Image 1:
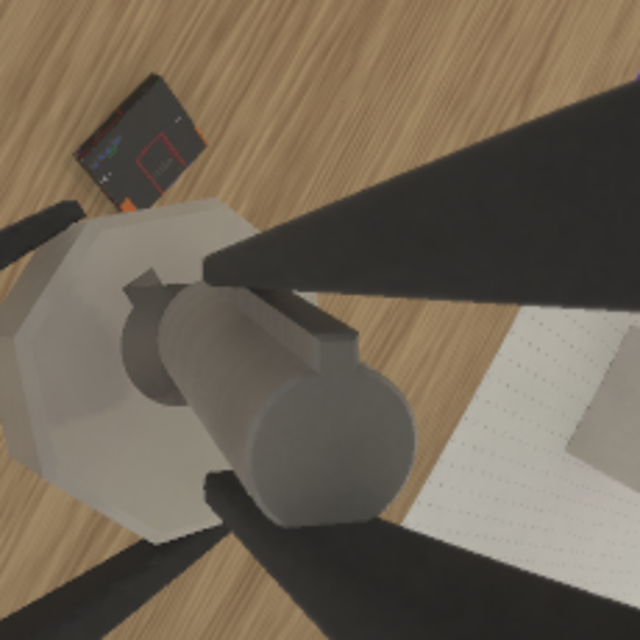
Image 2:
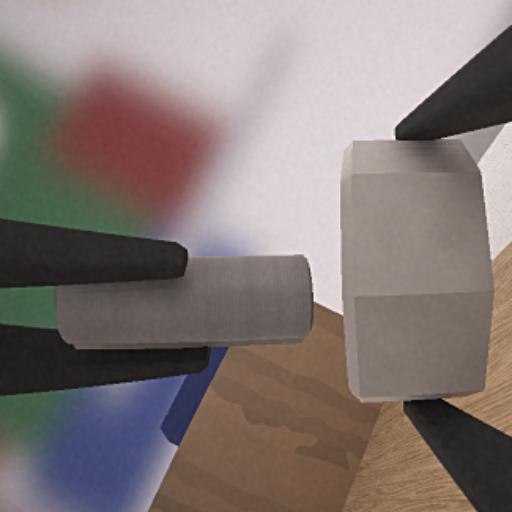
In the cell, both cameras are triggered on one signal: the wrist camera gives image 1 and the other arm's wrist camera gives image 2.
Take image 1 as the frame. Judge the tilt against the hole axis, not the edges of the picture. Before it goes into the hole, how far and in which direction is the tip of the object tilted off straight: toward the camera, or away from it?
12° away from the camera
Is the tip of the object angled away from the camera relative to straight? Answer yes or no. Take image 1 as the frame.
yes
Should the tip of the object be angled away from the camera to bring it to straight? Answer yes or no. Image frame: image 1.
no
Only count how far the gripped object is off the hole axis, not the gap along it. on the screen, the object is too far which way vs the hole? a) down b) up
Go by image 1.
b
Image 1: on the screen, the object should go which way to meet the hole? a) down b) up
a
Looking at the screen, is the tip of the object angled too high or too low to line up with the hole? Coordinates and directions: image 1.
Too high
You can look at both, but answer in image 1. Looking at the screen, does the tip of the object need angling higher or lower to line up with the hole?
Lower
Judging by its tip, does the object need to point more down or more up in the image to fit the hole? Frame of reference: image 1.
down
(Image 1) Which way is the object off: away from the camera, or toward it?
away
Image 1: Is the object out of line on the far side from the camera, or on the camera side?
On the far side from the camera, 1.8 mm.
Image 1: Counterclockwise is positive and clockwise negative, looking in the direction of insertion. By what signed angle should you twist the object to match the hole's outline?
+30°
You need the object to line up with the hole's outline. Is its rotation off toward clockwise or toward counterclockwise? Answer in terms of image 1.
It's off toward clockwise.
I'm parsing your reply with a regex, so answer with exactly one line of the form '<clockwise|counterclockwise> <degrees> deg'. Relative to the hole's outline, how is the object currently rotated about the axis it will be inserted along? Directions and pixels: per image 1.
clockwise 30 deg
